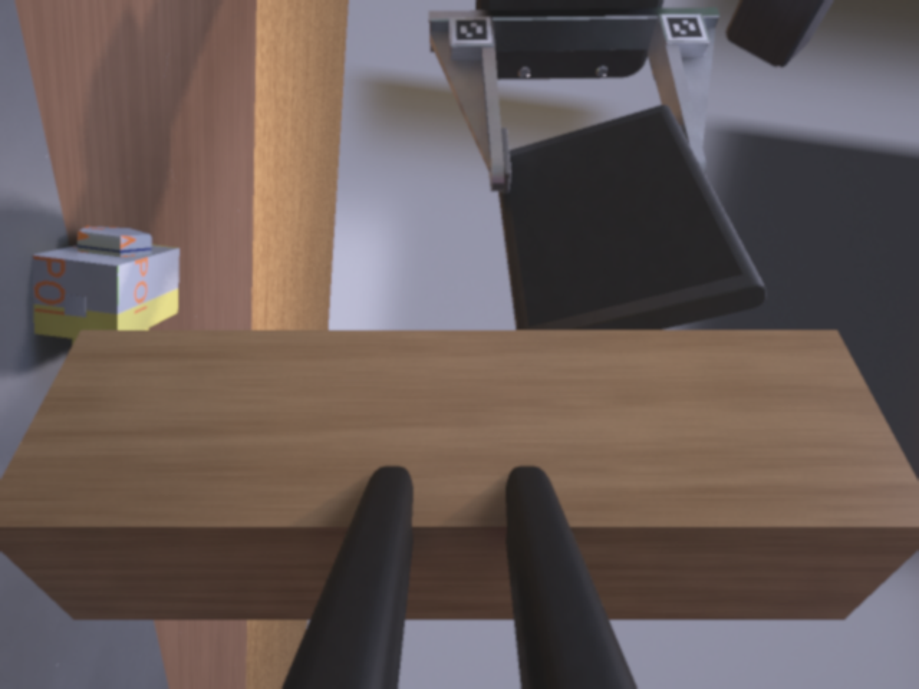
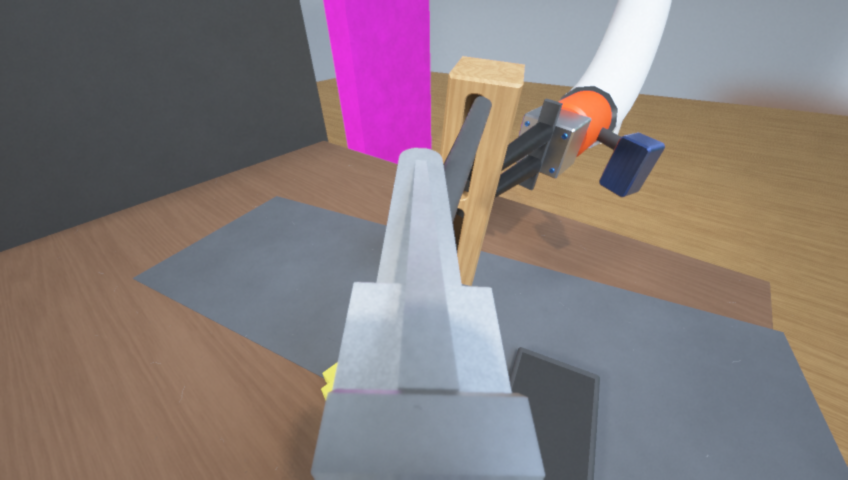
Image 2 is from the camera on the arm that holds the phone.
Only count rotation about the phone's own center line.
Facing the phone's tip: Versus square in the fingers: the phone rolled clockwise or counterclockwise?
counterclockwise
